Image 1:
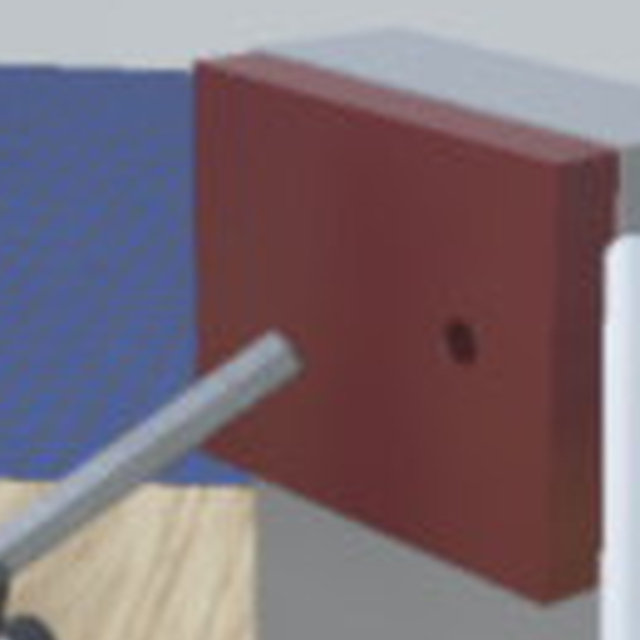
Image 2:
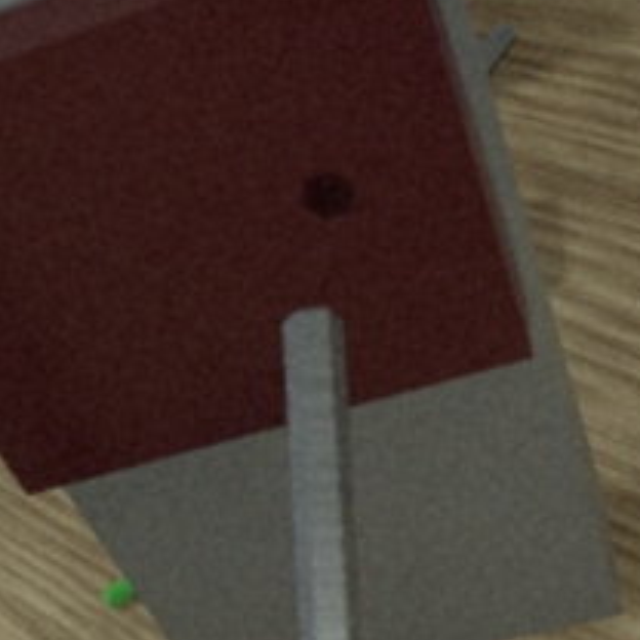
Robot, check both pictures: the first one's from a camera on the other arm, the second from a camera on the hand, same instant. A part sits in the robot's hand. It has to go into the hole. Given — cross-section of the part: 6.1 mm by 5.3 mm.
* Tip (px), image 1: (286, 351)
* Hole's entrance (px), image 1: (457, 344)
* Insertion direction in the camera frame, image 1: [0.68, -0.16, 0.72]
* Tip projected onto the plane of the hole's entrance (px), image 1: (457, 308)
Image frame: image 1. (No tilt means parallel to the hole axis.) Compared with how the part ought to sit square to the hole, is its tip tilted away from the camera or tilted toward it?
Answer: Toward it
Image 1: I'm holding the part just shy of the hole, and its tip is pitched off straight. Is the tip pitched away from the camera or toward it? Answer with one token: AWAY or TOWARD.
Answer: TOWARD
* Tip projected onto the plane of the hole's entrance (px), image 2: (314, 164)
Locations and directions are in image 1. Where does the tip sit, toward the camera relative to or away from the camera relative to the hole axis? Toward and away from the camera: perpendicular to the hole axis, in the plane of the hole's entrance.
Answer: Toward
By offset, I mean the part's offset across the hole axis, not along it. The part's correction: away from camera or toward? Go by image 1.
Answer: Away from the camera.
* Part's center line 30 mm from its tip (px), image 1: (77, 501)
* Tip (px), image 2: (312, 318)
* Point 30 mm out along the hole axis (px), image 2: (329, 372)
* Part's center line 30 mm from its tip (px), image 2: (329, 601)
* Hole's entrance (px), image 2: (329, 199)
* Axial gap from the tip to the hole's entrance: 27 mm
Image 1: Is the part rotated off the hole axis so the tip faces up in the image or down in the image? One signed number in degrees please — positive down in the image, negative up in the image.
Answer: -21
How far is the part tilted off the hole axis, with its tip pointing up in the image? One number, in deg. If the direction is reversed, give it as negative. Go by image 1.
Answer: 21
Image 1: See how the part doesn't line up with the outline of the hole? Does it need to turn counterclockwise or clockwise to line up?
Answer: counterclockwise
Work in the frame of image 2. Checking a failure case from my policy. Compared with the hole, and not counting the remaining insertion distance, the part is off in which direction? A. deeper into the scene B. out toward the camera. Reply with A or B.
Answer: B
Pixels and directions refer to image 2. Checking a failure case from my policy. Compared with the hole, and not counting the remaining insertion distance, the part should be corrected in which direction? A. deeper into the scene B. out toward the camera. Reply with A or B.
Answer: A
